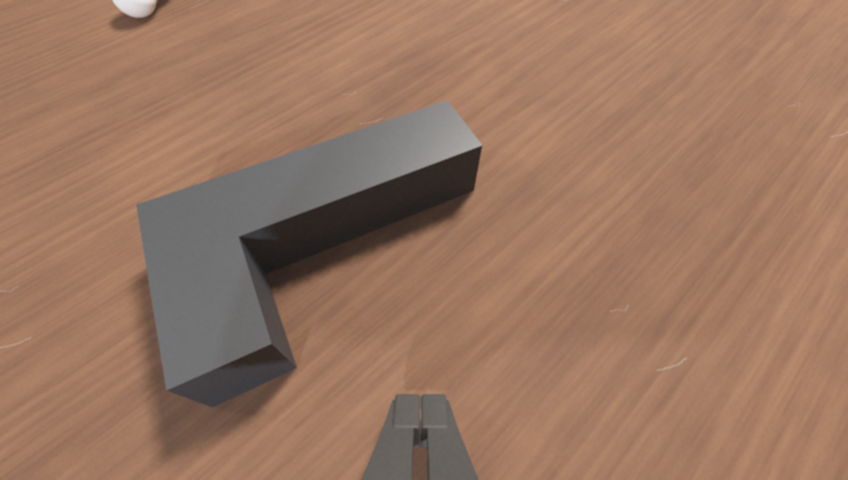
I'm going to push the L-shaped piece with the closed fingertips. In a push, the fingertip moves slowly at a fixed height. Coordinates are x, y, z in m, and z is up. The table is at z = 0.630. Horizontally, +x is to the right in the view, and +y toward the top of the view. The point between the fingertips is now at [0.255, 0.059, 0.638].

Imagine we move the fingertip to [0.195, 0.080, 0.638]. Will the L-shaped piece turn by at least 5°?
Yes.

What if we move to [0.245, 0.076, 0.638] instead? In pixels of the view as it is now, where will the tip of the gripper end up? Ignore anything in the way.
[389, 349]
